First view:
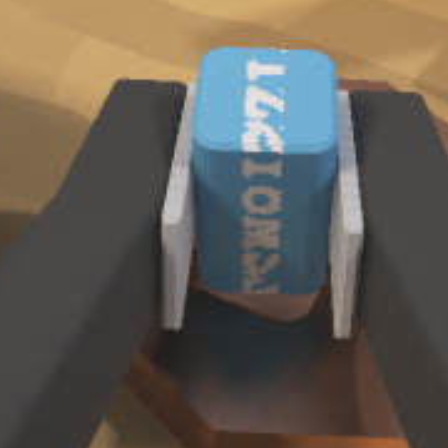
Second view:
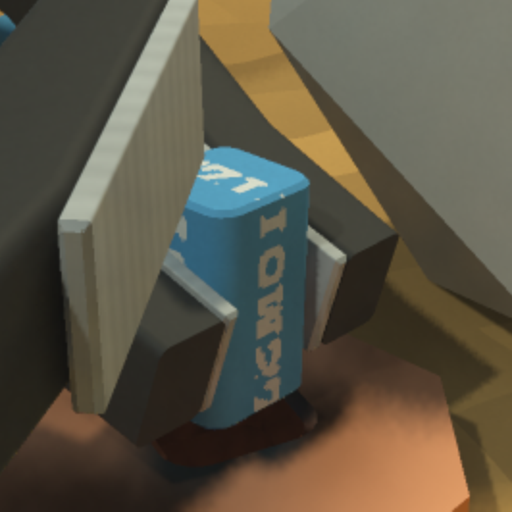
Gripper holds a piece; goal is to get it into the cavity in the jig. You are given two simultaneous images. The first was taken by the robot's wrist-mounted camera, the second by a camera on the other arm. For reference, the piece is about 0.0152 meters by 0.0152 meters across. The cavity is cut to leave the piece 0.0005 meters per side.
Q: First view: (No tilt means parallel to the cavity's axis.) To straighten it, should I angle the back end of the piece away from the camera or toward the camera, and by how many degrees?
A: Away from the camera, 2 degrees
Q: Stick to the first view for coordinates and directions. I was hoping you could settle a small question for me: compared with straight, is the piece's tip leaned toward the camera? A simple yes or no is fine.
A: No
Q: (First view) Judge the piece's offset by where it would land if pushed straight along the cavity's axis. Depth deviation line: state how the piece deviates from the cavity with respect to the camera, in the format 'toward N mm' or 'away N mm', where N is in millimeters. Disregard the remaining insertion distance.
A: toward 0.9 mm
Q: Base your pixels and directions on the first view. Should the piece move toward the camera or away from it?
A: away
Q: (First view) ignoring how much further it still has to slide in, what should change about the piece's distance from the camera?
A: make it farther
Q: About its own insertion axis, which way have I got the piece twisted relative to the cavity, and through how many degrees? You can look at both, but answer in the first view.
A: Counterclockwise, through 21 degrees.
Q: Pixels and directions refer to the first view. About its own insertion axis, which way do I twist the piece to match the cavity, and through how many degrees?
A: Clockwise, through 21 degrees.
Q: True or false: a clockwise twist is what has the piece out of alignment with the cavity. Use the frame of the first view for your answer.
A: False
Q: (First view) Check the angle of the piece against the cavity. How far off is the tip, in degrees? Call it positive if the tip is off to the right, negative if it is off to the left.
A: +3°
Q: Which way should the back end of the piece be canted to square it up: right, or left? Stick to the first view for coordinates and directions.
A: It should be canted right.
